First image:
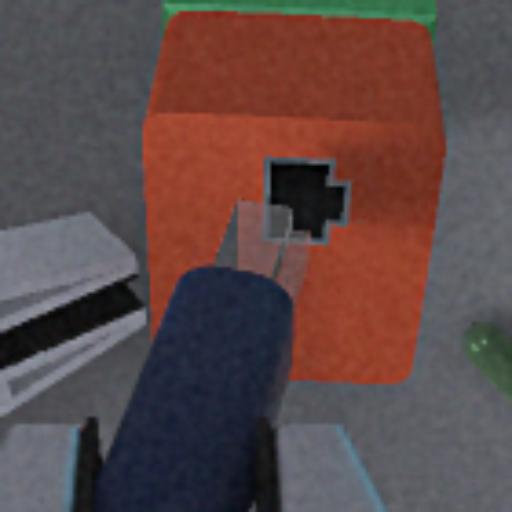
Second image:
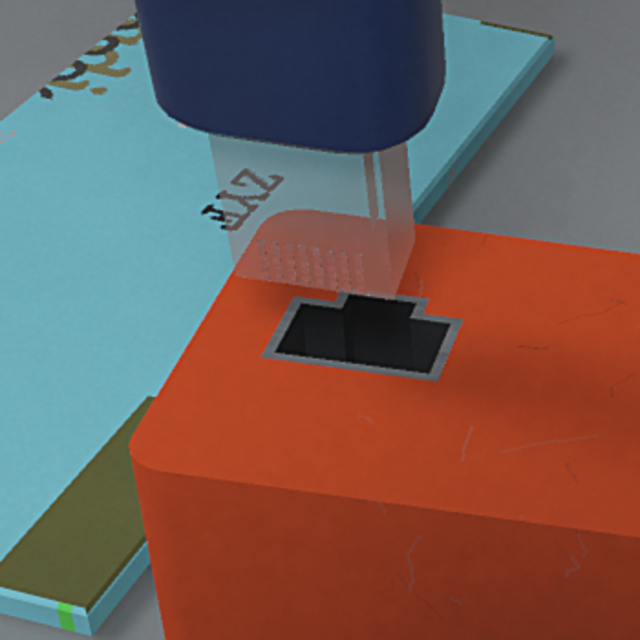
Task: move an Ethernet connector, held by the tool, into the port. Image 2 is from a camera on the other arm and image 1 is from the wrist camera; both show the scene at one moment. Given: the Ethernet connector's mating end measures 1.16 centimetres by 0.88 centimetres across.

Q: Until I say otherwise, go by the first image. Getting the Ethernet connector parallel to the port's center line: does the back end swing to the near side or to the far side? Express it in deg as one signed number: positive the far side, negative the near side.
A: -1

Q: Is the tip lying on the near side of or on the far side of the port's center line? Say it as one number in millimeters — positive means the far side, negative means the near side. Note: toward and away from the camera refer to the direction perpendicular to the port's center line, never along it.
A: -1.1

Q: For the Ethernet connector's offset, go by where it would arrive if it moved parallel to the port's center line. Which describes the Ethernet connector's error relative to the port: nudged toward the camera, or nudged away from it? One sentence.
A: It's nudged toward the camera.
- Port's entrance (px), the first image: [297, 201]
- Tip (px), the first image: [264, 239]
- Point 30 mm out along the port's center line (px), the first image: [289, 376]
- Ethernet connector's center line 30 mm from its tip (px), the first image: [200, 429]
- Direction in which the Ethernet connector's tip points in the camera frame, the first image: [0.26, -0.64, 0.73]
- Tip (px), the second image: [327, 260]
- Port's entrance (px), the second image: [364, 338]
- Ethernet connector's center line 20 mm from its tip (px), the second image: [293, 21]
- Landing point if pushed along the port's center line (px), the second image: [336, 363]
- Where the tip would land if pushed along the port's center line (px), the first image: [268, 192]
